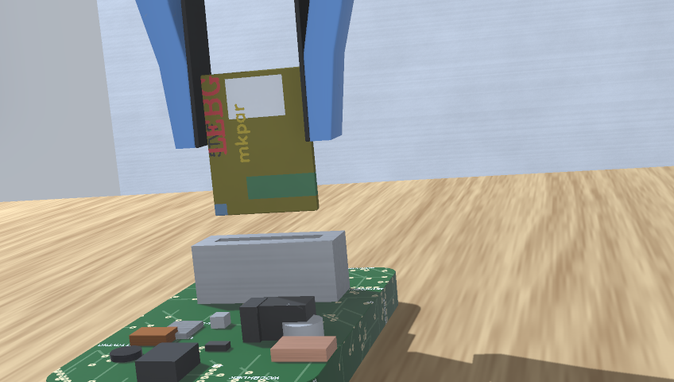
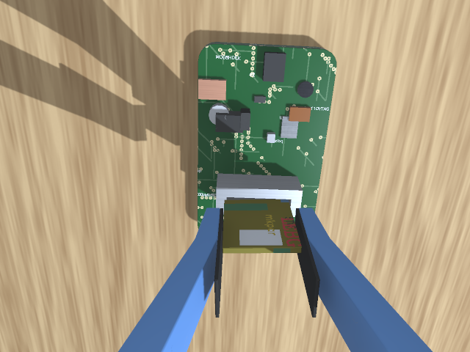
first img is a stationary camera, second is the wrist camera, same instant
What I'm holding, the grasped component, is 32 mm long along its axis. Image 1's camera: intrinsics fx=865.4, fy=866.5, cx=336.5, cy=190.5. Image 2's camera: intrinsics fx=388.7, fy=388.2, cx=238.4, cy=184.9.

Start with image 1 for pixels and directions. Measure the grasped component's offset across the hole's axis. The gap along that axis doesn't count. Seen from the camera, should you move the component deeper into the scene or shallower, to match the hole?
Deeper
